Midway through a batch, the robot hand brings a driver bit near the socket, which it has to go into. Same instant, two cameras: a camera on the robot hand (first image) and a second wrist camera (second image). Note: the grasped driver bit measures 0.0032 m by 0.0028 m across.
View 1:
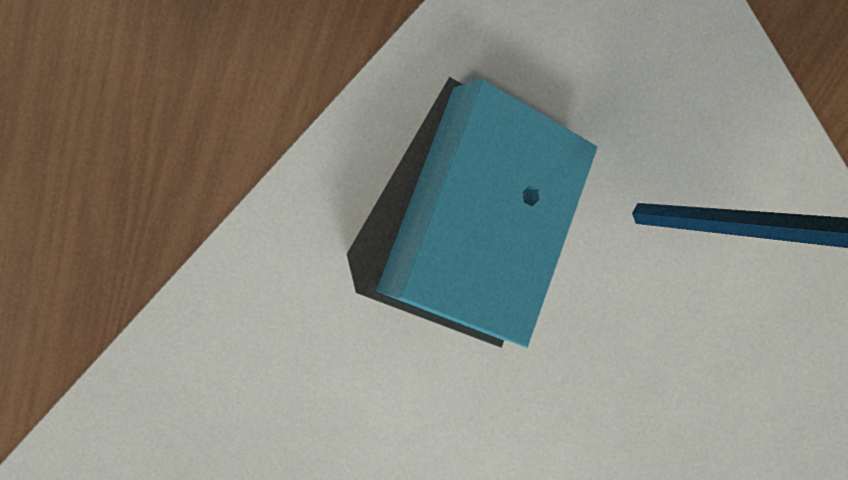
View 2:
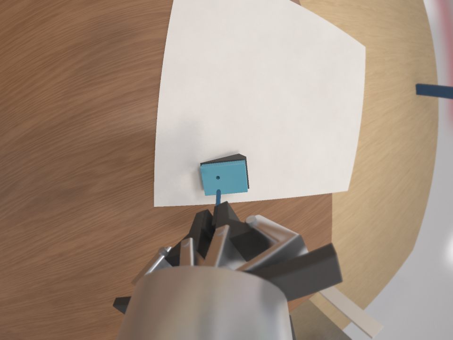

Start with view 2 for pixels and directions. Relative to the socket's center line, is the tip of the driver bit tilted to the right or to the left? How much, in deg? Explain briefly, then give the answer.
Tip at [218, 191]
10 mm back along its center line: [218, 197]
If it were straight, that would be at [217, 197]
The difference has a component of 1.0 px to the right
At about 1.44 px/mm, that's 1.0 / 1.44 = 0.7 mm
Its rear end leans asin(0.7 / 10) = 4° that way, so its tip points to the left
So: Left, 4°
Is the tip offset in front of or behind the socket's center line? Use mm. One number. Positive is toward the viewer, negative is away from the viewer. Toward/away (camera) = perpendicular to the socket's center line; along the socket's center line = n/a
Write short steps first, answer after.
View 2: tip at [218, 191], socket at [217, 177]
View 1: tip at [640, 213], socket at [531, 195]
Let g be the gap along the axis, d the offset away from view 2's camera, and s the offset to the right in view 2
s ≈ 2.8 mm
In view 2 it looks 9.4 mm out along the axis: 0.39 g + 0.92 d - 0.02 s = 9.4
In view 1 it looks 14.2 mm out along the axis: 0.57 g - 0.6 d - 0.57 s = 14.2
Solving: g = 26.6 mm, d = -1.0 mm
So: 1.0
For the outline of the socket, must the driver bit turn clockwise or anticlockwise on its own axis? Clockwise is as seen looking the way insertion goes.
Clockwise
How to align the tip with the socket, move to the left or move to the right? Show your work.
Tip at [218, 191], socket at [217, 177]
Gap along the axis ≈ 26.9 mm
Pushed straight in, it lands at [221, 177]
Its miss has a component of 3.3 px to the right
Scale that way ≈ 1.17 px/mm
Offset = 3.3 / 1.17 = 2.8 mm
So: Left
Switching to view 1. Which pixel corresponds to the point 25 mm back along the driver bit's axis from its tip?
[820, 230]
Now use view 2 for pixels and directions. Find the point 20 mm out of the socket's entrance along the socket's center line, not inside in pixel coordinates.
[215, 187]
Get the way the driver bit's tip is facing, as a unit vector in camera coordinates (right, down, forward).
[-0.01, -0.34, 0.94]
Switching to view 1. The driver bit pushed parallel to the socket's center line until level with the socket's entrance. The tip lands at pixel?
[525, 212]
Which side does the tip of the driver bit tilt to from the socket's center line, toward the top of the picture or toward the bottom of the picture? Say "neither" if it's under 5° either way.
neither
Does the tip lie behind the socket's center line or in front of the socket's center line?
In front
